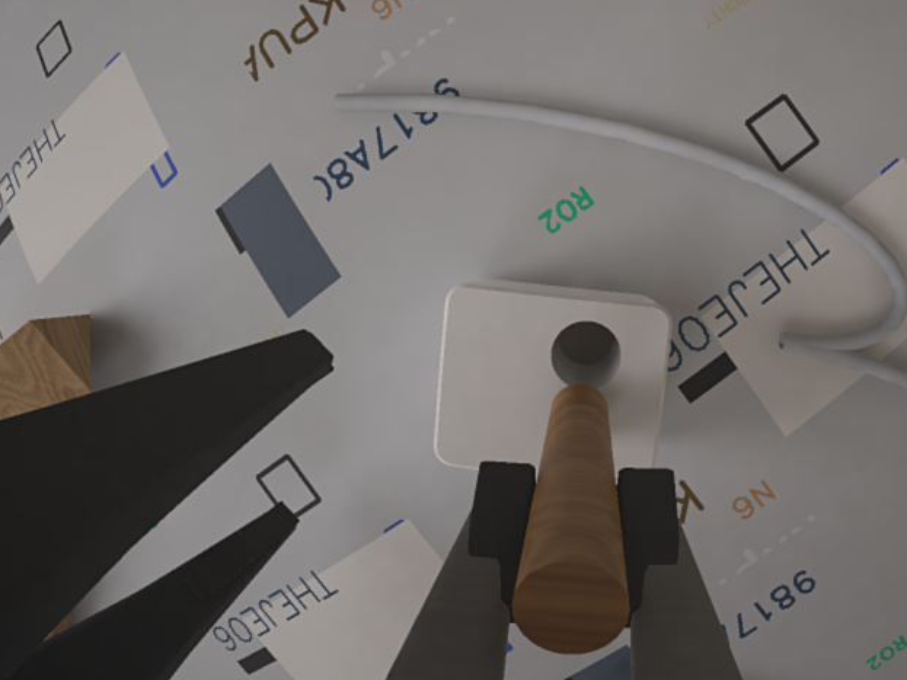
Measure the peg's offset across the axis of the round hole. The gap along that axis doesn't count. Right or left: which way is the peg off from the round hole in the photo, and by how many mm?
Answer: Left, 1.5 mm
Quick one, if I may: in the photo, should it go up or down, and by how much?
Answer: Up, 12.9 mm
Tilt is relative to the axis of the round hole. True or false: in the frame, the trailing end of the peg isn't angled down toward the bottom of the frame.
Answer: False
